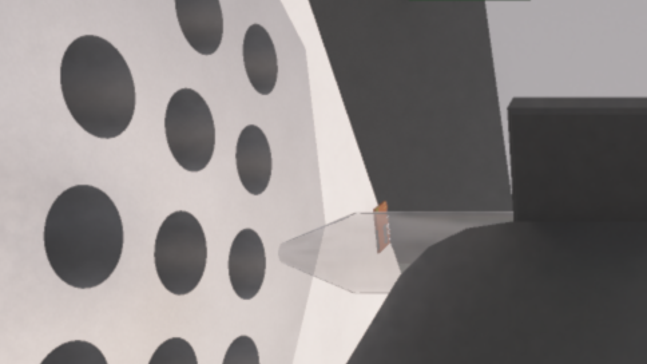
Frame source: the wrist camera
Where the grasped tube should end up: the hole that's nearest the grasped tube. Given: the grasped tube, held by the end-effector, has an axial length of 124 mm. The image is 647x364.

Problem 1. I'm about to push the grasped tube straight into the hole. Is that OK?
Yes. It's lined up and straight, so slide it straight in.
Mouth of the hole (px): (182, 252)
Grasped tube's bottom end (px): (283, 252)
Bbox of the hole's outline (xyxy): [154, 210, 207, 295]
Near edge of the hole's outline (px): (154, 252)
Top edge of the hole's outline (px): (182, 210)
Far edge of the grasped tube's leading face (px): (287, 252)
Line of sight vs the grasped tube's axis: 64°
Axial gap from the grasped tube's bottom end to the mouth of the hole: 25 mm
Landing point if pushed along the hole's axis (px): (182, 252)
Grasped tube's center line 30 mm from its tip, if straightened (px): (406, 253)
